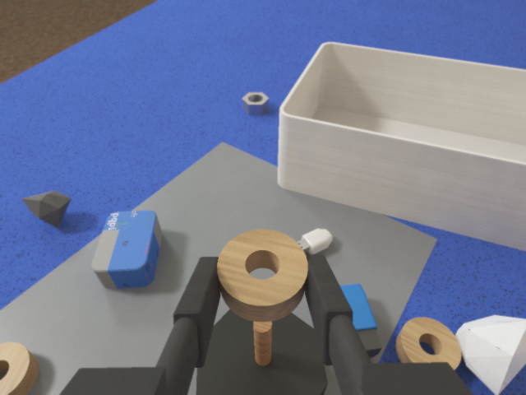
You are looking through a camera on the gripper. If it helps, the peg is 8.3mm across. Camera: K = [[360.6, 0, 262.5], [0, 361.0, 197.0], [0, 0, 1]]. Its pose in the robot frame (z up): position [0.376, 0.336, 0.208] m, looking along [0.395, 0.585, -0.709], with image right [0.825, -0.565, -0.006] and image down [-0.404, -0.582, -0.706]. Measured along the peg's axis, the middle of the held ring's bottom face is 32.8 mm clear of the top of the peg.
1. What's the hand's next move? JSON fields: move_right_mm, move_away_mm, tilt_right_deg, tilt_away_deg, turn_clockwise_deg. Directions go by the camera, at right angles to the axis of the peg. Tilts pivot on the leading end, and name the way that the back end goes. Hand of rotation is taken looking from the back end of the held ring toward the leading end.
{"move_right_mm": -0.2, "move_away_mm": -1.0, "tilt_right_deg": 0, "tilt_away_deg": 0, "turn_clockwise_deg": 0}
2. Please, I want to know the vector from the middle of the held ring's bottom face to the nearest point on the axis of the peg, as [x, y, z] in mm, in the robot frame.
[-0.8, -0.7, 0.0]
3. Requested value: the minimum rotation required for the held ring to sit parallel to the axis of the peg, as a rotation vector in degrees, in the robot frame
[0, 0, 0]
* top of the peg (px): (262, 323)
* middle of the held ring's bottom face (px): (262, 281)
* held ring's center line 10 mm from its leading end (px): (262, 267)
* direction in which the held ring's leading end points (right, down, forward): [0.00, 0.71, 0.71]
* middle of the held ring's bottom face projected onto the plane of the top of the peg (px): (263, 321)
